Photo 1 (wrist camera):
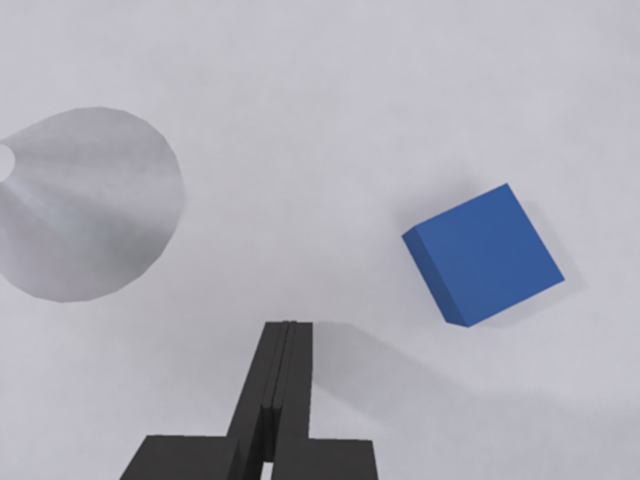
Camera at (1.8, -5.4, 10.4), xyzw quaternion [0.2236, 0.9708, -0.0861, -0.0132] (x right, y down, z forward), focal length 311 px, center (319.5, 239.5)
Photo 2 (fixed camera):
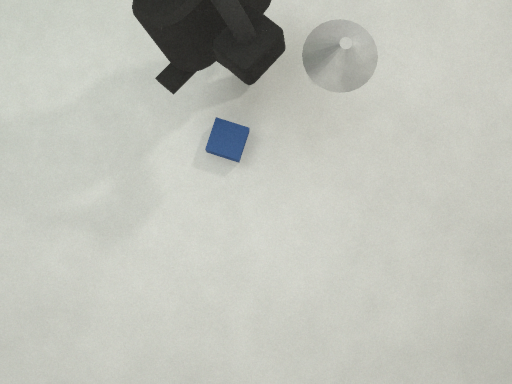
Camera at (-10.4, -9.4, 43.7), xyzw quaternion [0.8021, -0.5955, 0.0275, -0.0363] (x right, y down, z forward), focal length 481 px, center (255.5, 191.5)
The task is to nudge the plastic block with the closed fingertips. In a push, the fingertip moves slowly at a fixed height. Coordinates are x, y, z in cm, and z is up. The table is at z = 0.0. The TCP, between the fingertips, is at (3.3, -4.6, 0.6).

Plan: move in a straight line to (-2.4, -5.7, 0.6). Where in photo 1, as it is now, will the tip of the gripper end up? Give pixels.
(440, 228)

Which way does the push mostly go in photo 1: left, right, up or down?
right

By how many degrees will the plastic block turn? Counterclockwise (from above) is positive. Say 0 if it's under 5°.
-27

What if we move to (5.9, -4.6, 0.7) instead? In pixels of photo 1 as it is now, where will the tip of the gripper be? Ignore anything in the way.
(210, 382)
